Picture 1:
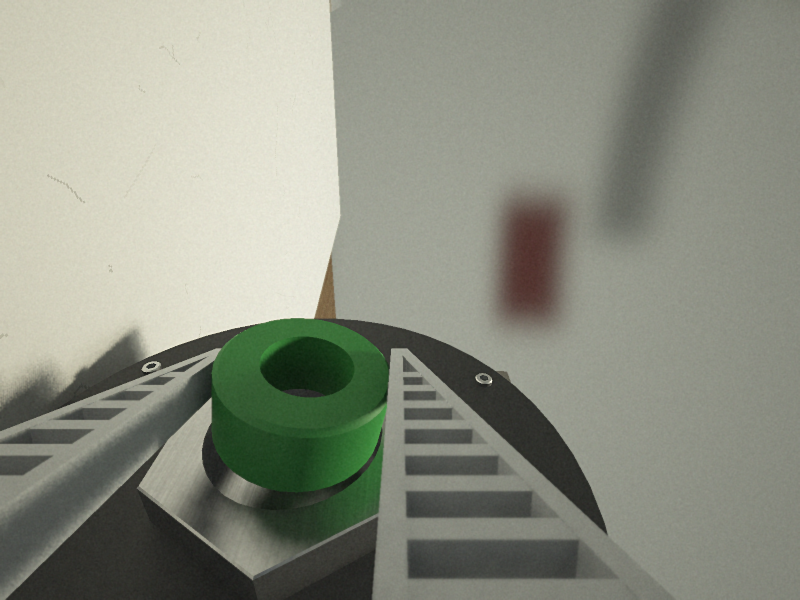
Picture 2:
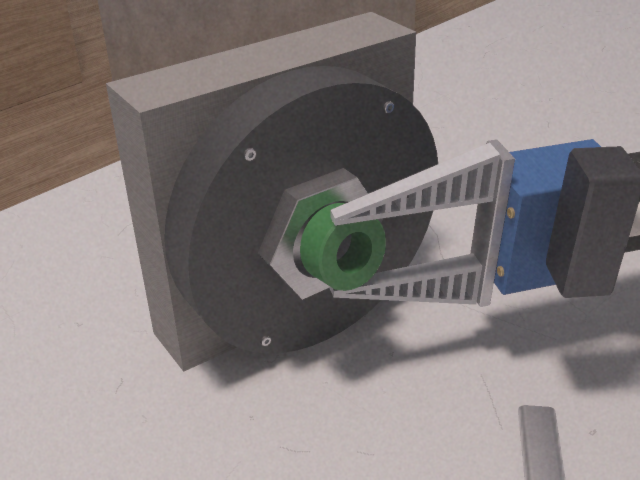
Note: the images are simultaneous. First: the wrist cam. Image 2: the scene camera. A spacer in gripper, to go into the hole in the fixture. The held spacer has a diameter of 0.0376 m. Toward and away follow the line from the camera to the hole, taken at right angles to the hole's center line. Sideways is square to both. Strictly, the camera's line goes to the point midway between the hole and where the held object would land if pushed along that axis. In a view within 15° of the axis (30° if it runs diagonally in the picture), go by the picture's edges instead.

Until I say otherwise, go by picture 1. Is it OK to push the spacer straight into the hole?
No. Tilt the spacer's rear end 9.9° left and 3.2° away from the camera, pivoting on its leading end. Then slide it straight in.
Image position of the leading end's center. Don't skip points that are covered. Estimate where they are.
[300, 418]
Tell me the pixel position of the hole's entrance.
[296, 429]
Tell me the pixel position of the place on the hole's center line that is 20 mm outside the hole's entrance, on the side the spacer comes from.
[288, 361]
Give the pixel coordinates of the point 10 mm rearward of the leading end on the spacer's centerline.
[305, 386]
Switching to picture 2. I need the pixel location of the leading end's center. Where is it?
[334, 241]
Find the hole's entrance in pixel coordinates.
[329, 240]
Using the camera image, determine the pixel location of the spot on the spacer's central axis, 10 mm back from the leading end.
[346, 248]
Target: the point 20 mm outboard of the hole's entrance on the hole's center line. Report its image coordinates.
[354, 260]
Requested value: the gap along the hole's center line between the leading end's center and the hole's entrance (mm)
4 mm
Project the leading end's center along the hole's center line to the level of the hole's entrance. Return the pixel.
[329, 238]
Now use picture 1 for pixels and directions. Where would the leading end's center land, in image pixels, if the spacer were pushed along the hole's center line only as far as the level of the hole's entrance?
[301, 429]
